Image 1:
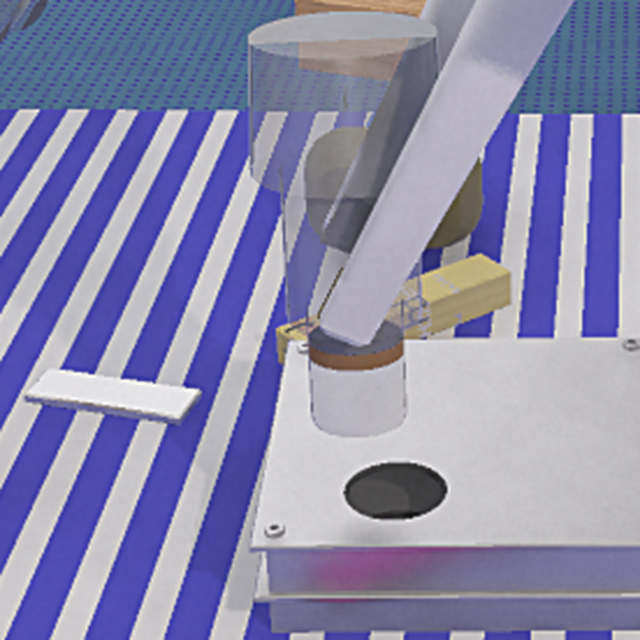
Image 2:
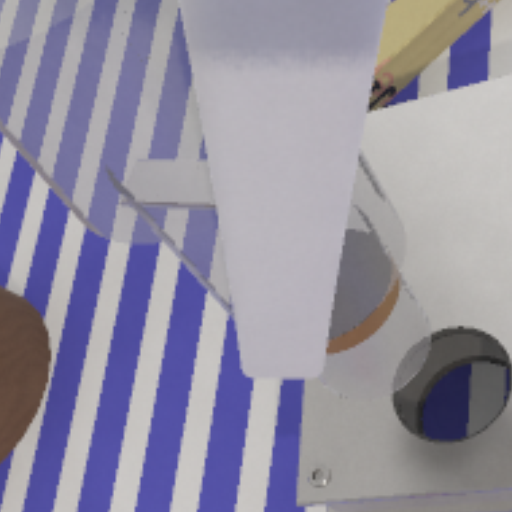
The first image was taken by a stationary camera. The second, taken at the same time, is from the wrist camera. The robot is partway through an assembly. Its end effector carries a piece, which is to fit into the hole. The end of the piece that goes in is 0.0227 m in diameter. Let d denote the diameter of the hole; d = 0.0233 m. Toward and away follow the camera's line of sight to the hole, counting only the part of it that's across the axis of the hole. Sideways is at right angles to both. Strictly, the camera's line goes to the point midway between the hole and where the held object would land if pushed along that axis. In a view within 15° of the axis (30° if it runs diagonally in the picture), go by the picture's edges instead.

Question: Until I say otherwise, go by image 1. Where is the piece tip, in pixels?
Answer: [359, 418]

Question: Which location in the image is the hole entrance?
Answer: [395, 490]

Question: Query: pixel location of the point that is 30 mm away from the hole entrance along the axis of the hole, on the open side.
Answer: [390, 383]

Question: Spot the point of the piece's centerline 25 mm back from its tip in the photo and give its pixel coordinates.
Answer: [355, 320]

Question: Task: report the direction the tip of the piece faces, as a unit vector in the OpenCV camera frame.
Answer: [0.03, 0.95, 0.32]

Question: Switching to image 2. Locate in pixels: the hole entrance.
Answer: [450, 383]

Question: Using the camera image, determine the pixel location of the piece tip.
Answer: [374, 349]

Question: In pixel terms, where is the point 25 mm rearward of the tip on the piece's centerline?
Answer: [318, 270]

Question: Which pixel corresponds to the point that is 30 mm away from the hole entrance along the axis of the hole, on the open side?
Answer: [396, 317]

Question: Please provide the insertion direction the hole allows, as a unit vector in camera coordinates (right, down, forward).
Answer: [0.44, 0.37, 0.82]

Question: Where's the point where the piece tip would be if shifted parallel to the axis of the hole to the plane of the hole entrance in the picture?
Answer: [413, 392]

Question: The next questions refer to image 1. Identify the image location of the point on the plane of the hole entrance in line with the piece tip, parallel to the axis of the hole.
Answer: [363, 492]

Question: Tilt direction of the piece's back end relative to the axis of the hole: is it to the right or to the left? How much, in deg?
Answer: 0 deg

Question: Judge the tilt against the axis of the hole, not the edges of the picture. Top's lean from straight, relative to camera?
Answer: 7° away from the camera.

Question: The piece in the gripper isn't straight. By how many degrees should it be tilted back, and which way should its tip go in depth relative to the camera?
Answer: 7°, tip away from the camera

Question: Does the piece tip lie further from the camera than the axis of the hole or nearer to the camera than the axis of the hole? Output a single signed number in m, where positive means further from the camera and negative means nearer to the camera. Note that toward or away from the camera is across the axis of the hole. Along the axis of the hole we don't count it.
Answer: -0.0001

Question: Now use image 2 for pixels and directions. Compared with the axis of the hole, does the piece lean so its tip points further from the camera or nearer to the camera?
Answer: Nearer
